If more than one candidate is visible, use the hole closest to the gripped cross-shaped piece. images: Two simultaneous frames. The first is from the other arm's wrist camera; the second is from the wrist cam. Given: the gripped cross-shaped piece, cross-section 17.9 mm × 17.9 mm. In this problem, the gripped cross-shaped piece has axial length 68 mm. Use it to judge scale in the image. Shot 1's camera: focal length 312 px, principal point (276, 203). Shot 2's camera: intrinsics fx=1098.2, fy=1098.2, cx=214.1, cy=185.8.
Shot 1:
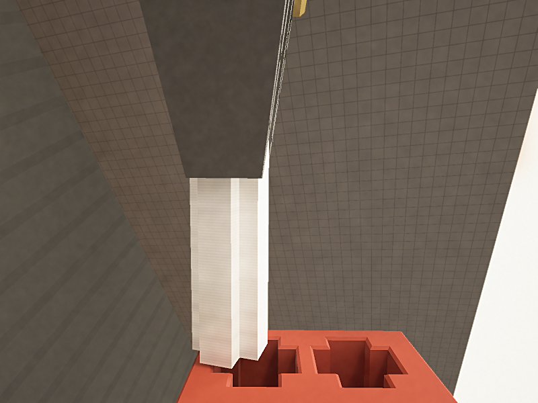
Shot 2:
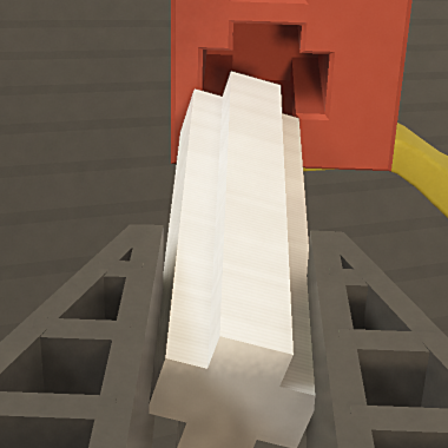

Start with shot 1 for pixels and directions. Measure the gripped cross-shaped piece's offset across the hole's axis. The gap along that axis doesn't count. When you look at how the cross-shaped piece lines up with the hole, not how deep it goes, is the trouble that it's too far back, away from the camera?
Yes
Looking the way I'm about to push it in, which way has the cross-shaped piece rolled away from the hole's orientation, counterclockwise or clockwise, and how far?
Clockwise, 15°.
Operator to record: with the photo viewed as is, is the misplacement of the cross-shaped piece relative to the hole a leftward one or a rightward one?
Leftward
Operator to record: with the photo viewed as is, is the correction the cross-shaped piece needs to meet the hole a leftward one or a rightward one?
Rightward
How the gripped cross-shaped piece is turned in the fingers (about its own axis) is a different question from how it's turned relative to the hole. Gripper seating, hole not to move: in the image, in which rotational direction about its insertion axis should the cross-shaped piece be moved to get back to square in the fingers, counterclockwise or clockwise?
Counterclockwise
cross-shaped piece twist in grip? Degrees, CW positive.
+15°
